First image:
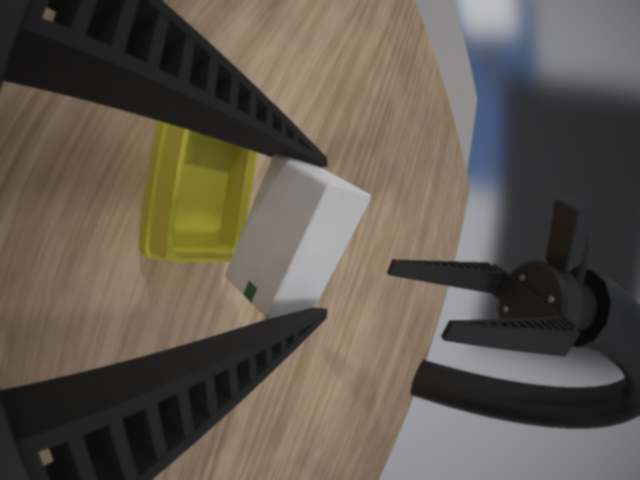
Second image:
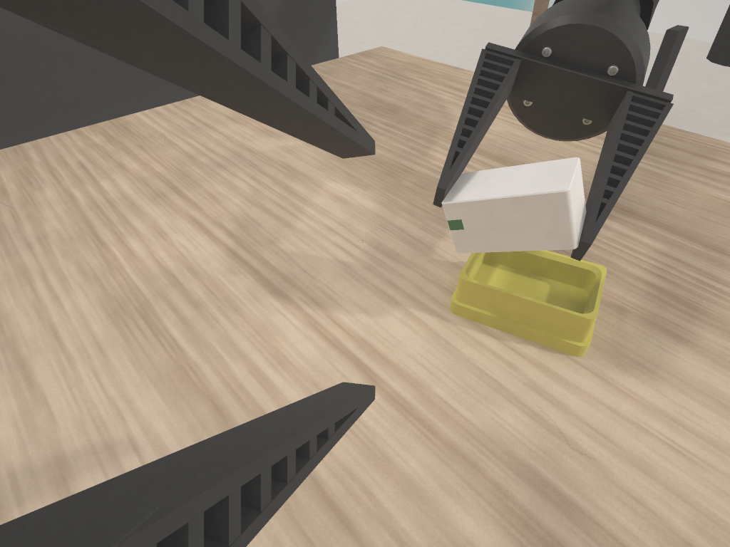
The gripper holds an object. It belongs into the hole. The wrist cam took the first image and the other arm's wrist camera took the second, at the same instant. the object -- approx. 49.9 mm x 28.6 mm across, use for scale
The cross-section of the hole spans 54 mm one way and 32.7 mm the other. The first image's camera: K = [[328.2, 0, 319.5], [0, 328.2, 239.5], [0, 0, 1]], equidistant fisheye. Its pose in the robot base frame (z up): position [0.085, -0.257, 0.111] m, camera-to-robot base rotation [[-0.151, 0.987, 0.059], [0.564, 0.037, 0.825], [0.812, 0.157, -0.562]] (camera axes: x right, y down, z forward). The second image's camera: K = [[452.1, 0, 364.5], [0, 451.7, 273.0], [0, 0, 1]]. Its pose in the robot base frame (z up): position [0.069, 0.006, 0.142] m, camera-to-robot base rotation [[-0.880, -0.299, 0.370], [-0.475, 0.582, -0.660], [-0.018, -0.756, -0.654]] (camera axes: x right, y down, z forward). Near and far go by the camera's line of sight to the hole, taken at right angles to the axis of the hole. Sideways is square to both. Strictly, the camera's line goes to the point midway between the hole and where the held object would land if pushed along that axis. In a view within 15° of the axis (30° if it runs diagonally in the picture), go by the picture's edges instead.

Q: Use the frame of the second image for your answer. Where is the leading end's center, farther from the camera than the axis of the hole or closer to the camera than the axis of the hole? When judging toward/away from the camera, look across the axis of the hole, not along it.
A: Closer

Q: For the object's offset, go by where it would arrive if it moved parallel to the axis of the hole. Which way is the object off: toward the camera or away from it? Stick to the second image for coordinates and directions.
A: Toward the camera, 9.0 mm.

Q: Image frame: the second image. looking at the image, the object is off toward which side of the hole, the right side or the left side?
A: the left side

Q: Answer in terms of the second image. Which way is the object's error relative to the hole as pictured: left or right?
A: Left

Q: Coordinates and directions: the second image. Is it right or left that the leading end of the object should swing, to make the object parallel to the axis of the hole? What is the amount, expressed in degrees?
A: Left, 21°
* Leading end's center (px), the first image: [273, 220]
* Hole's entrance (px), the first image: [216, 189]
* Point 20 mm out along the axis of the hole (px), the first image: [248, 191]
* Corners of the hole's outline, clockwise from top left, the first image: [196, 115], [254, 136], [236, 253], [174, 253]
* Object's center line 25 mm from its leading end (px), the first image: [320, 255]
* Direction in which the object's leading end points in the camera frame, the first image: [-0.71, -0.50, 0.49]
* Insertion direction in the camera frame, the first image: [-0.81, -0.16, 0.56]
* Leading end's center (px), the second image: [519, 233]
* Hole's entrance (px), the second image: [533, 272]
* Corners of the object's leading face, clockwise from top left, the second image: [474, 221], [585, 212], [576, 249], [456, 253]
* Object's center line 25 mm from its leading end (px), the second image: [508, 181]
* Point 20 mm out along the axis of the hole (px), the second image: [543, 238]
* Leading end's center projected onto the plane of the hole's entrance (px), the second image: [508, 278]
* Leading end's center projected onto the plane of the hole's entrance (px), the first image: [230, 213]

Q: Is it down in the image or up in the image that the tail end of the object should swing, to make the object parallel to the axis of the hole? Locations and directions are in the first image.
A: Up

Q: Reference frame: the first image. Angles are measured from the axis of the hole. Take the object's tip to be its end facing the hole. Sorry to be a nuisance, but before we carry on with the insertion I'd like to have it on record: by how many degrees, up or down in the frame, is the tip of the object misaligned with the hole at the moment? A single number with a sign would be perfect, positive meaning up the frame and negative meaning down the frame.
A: +21°

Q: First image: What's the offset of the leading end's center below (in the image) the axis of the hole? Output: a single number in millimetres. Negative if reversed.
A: +9.5

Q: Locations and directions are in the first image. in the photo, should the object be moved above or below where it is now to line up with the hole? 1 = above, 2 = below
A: 1
